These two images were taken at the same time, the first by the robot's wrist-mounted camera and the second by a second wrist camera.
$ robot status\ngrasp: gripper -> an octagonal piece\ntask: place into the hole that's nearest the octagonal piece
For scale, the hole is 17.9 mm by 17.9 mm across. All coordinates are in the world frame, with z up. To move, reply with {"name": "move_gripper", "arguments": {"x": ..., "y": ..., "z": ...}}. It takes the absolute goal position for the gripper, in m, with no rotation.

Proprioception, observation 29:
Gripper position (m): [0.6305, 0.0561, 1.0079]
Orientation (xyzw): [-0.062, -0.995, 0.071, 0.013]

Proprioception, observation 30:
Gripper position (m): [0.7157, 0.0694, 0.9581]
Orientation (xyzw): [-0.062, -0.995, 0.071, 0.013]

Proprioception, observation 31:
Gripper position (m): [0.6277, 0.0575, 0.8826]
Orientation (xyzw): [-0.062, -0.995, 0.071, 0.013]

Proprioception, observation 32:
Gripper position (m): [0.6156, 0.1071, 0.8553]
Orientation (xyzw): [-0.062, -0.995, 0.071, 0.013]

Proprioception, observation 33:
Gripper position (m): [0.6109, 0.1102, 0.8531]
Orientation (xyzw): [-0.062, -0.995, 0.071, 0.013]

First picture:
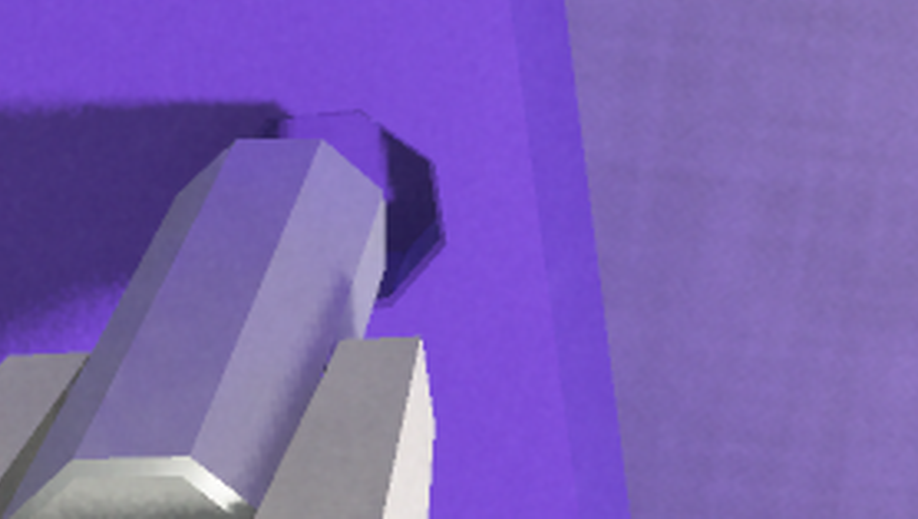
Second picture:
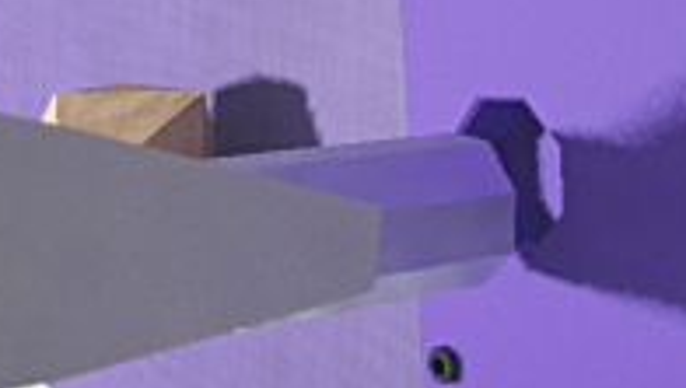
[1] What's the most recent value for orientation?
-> [-0.062, -0.995, 0.071, 0.013]

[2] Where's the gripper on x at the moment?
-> 0.6109
